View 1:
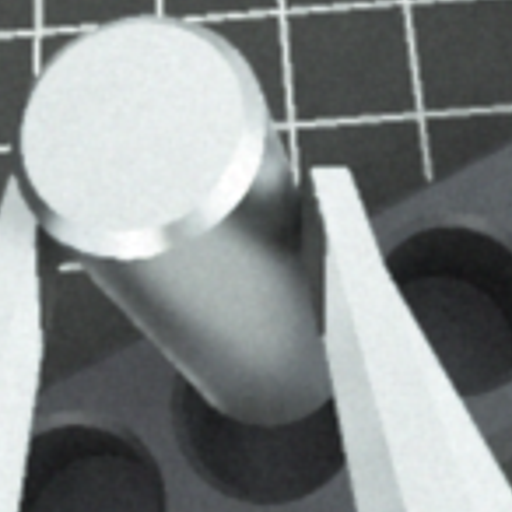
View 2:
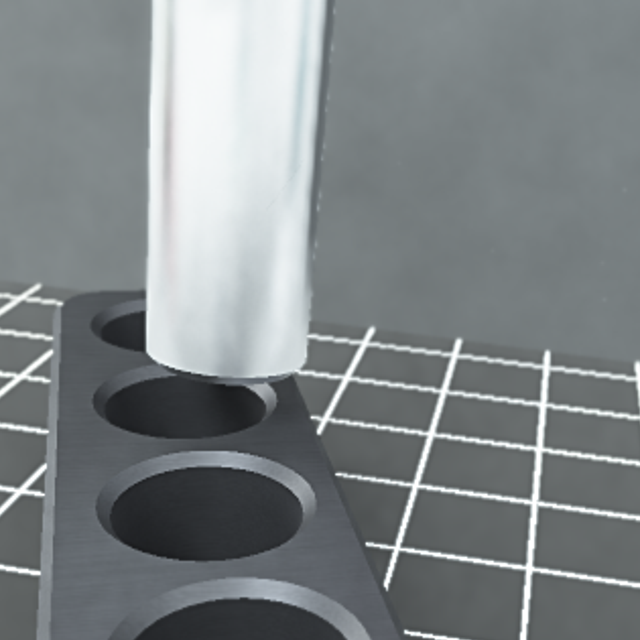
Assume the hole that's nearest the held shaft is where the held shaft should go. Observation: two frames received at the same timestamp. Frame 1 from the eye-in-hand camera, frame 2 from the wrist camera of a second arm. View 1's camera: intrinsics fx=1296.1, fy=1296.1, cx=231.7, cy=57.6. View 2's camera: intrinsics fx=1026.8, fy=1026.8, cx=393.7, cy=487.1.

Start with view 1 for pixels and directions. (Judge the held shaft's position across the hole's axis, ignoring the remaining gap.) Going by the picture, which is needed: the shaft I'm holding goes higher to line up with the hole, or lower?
lower
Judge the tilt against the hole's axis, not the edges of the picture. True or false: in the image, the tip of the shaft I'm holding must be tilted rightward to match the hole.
False
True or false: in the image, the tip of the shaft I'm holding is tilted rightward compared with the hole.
True
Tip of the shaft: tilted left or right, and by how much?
Right by 6°
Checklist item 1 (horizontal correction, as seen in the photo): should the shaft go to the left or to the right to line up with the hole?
Left
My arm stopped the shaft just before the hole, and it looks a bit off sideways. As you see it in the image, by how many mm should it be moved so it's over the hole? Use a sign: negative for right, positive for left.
+1.3 mm
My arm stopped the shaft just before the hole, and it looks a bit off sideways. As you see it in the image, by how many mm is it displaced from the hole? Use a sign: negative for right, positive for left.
-1.3 mm
